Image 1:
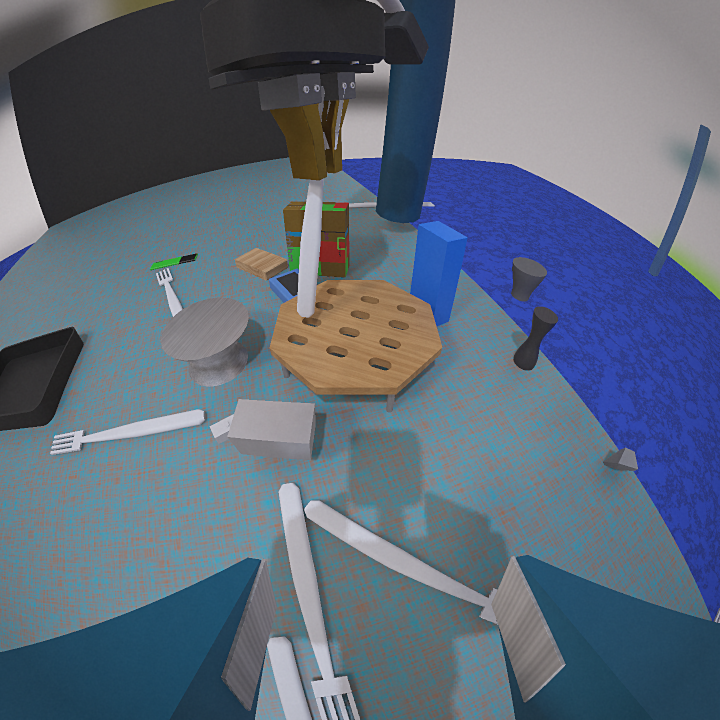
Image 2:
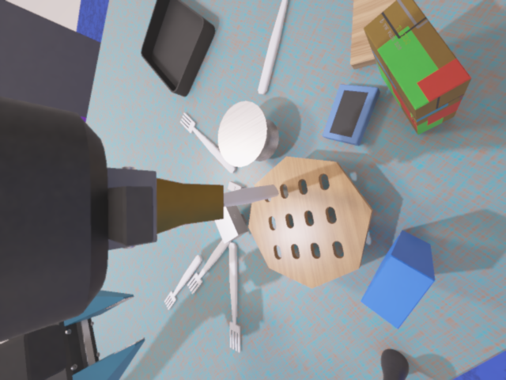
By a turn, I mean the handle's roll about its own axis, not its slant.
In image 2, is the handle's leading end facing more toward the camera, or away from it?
Away
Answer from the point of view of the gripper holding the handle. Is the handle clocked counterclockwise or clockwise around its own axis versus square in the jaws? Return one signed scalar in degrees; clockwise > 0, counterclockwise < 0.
-28.8
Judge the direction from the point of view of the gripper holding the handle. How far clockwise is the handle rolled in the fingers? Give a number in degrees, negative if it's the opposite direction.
-28.8
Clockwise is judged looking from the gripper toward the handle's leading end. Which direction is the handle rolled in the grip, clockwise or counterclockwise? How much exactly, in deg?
Counterclockwise, 28.8 deg
